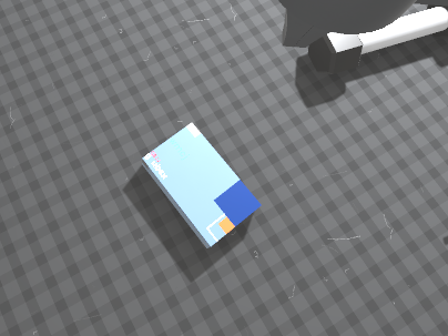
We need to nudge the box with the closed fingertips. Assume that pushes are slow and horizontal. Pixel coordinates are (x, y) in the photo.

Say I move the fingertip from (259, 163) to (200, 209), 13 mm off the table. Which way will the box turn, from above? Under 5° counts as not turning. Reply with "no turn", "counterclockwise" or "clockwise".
clockwise
